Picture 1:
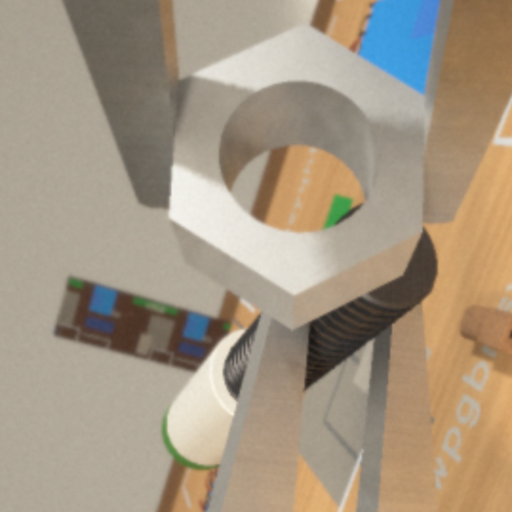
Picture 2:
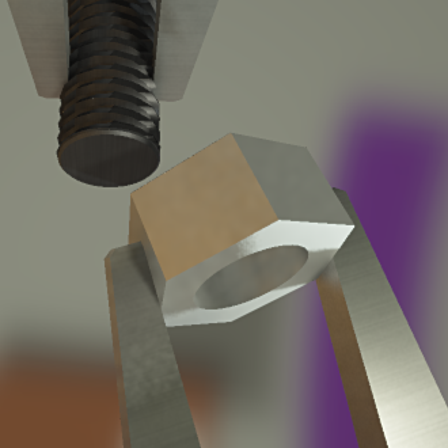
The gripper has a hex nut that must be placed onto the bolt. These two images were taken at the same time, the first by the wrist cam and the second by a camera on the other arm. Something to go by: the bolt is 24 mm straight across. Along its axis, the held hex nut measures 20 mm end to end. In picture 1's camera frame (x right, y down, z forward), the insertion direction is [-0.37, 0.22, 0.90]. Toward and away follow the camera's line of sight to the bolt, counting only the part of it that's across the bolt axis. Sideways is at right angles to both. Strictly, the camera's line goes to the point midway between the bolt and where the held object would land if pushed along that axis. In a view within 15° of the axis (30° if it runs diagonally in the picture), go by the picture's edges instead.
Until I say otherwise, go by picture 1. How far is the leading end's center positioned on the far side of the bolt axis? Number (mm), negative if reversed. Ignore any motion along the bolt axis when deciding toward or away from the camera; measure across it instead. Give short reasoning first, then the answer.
Picture 1: leading end at x=297, y=210, bolt at x=388, y=252
Picture 2: leading end at x=211, y=200, bolt at x=108, y=162
Let g be the gap along the axis, d the offset away from picture 1's camera, and s the offset to the right in picture 1
s ≈ -18.1 mm
In picture 1 it looks -6.8 mm out along the axis: 0.6 g + 0.8 d + 0.07 s = -6.8
In picture 2 it looks 7.6 mm out along the axis: 0.84 g + 0.43 d - 0.32 s = 7.6
Solving: g = 9.2 mm, d = -13.8 mm
=> -13.8

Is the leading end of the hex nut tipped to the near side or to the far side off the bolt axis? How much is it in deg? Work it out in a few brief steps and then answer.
Leading end at x=297, y=210
20 mm back along its center line: x=299, y=157
If it were straight, that would be at x=340, y=150
The difference has a component of 28.3 px to the near side
At about 5.21 px/mm, that's 28.3 / 5.21 = 5.4 mm
Its rear end leans asin(5.4 / 20) = 16° that way, so its leading end points to the far side
=> Far side, 16°

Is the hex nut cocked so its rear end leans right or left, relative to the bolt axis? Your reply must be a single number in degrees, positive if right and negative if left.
-11
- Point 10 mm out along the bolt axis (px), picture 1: x=412, y=230
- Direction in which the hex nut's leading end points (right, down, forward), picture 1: [-0.05, 0.13, 0.99]
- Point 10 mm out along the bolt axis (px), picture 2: x=108, y=202
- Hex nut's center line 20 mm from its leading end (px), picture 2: x=249, y=277
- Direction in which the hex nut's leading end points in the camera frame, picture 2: [-0.31, -0.83, 0.46]
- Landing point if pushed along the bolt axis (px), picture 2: x=209, y=164
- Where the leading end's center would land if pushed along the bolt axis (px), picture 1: x=281, y=232

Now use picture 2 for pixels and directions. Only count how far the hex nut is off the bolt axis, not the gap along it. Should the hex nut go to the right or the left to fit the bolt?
It should go to the left.

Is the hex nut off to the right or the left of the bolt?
It's off to the right.
